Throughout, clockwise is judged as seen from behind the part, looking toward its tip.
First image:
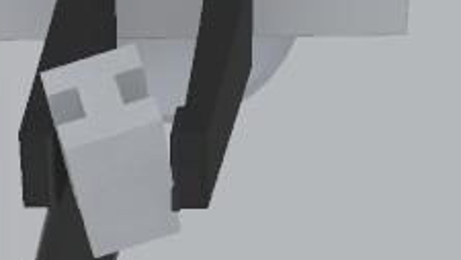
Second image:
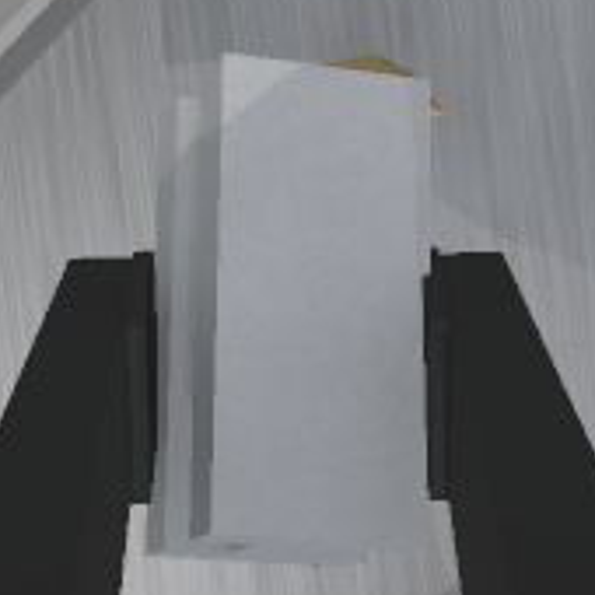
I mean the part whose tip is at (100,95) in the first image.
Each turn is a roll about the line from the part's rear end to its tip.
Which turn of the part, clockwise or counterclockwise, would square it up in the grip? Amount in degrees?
19.8 degrees counterclockwise

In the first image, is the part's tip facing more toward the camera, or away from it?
Toward
